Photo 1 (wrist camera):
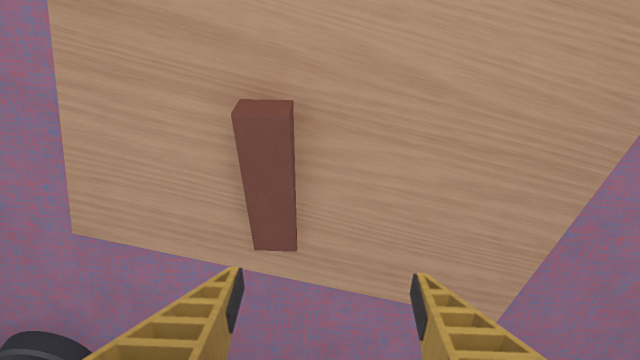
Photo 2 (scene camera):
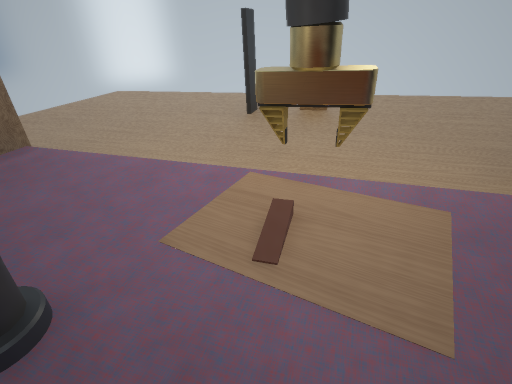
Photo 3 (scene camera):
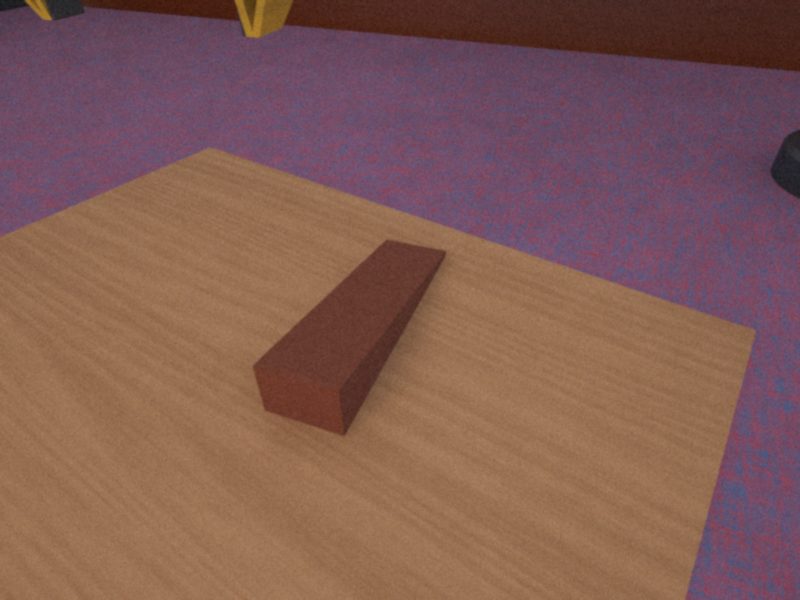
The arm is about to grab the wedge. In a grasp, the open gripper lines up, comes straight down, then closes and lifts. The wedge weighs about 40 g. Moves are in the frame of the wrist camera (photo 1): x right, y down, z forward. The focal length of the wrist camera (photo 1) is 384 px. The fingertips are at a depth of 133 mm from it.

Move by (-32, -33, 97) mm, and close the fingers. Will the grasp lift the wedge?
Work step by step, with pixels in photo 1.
Open fingertips: (221, 182) and (318, 184)
Their height above the table: 18 mm
Way in: clear.
Between the pads: nothing. They close 3 mm short of it.
Answer: No
